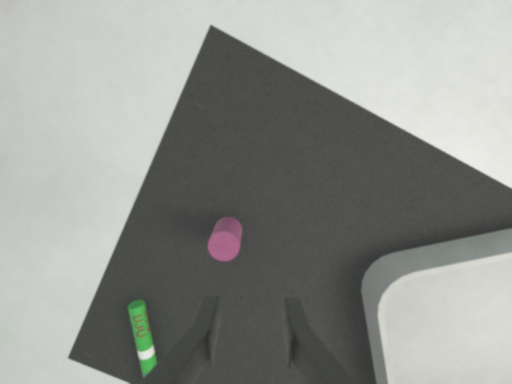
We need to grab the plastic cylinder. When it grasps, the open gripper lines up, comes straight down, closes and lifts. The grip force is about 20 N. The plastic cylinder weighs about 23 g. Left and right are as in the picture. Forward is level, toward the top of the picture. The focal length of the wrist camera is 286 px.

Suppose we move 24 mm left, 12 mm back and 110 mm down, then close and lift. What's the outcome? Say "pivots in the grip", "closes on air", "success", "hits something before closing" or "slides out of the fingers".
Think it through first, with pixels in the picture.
Open fingertips: (210, 250) and (247, 251)
Their height above the table: 16 mm
Way in: clear.
The fingers overlap it by 27 mm from their tips.
They meet a corner or a slope.
That's too steep for friction to hold.
Answer: slides out of the fingers

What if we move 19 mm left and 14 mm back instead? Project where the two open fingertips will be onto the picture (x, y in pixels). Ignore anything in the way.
(188, 329) and (249, 330)

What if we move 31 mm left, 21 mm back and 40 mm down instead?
(185, 301) and (234, 302)

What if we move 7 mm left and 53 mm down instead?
(220, 267) and (267, 268)

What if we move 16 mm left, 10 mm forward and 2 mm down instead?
(193, 291) and (255, 292)

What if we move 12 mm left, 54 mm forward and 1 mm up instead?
(195, 220) and (261, 221)

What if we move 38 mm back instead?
(222, 365) and (281, 366)

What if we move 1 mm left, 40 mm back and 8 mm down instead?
(221, 358) and (277, 359)
